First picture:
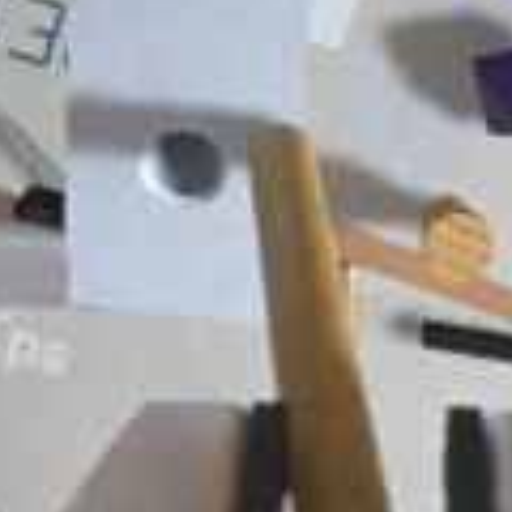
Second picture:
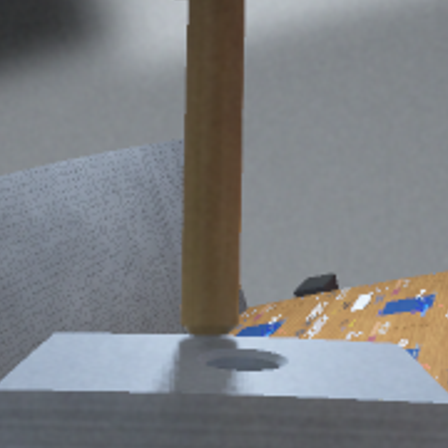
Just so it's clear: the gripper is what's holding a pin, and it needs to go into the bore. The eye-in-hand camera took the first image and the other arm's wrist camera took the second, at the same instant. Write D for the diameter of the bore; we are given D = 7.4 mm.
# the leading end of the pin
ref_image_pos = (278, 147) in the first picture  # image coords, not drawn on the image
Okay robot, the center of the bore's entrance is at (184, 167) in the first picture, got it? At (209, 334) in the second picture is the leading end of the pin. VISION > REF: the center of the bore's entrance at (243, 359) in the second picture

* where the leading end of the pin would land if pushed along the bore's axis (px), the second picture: (209, 338)
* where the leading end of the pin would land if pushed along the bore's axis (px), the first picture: (279, 145)
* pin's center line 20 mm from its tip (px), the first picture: (298, 263)
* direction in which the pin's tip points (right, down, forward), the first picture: [-0.15, -0.64, 0.76]
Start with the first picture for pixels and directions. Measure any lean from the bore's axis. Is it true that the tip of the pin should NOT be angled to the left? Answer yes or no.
yes
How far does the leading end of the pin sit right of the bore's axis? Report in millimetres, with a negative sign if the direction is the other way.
8.6
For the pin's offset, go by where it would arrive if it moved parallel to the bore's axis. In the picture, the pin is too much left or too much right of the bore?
Too much right
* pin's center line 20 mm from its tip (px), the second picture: (213, 154)
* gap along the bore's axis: 0.4 mm
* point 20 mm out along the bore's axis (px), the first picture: (153, 283)
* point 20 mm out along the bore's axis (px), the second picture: (250, 151)
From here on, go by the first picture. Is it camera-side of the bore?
Yes.
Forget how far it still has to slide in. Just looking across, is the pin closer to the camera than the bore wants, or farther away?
closer
